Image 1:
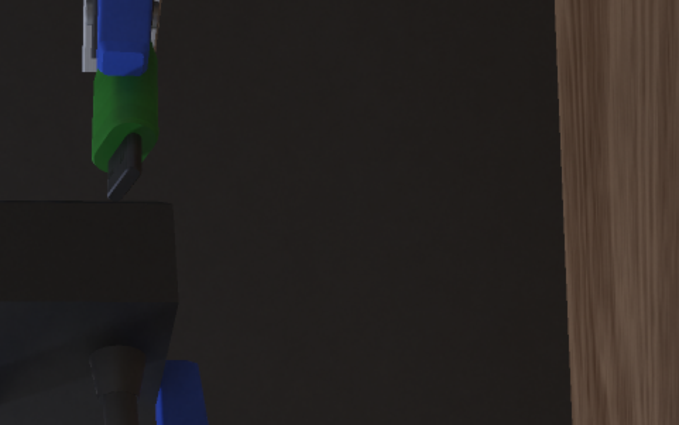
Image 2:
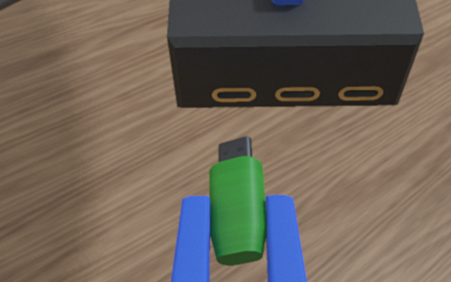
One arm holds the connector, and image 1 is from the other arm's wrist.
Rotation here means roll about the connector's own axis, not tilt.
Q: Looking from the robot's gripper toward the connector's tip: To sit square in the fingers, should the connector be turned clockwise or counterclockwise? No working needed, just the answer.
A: clockwise
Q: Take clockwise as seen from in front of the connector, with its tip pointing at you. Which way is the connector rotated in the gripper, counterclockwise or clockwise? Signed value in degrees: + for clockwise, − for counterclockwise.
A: 23
